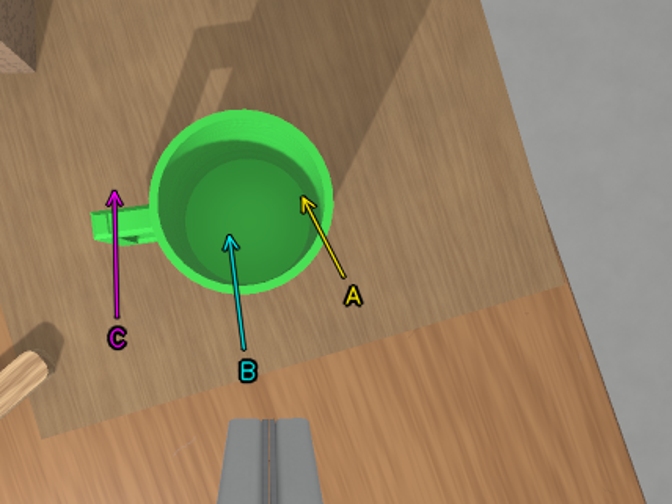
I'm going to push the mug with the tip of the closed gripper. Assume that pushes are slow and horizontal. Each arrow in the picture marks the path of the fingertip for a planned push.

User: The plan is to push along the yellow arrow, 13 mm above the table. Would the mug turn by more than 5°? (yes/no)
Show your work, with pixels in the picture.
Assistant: The push goes from (343, 276) to (303, 198).
In the picture, it goes mostly up.
The center of mass is at (232, 216). Projected to the push's height, it's at (235, 221).
The push's line passes right of the center of mass.
Pushing up, right of the center of mass, turns it counterclockwise.
Answer: yes
